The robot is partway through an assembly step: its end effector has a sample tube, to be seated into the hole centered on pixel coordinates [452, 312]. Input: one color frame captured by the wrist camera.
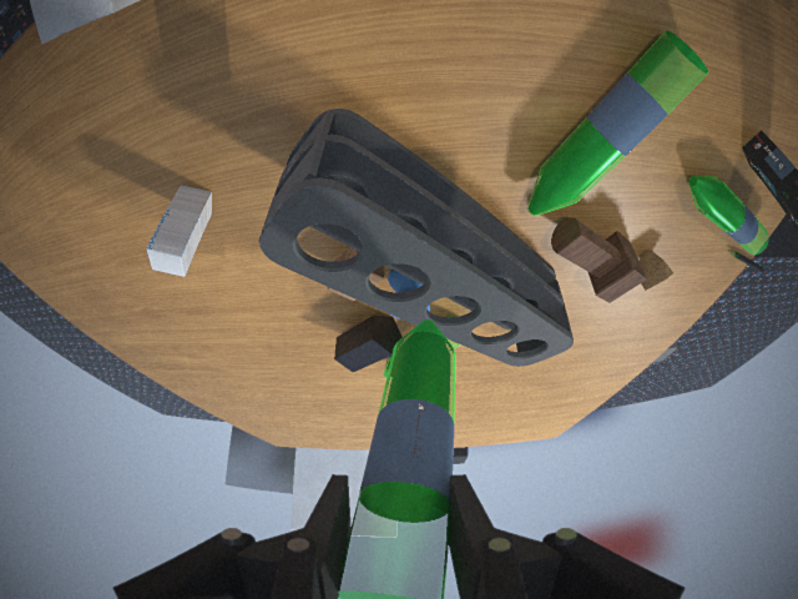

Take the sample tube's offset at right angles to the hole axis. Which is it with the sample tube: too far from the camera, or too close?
Too close to the camera, 12.0 mm.
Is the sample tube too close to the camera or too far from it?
Too close
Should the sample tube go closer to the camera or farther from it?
Farther
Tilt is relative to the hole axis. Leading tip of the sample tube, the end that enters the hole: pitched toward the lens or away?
Away
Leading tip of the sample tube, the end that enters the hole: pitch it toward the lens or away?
Toward the lens
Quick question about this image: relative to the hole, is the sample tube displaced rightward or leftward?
It's displaced leftward.
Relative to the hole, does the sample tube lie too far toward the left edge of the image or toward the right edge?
It lies too far toward the left edge.
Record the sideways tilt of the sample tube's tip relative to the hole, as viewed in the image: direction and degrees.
Right, 4°
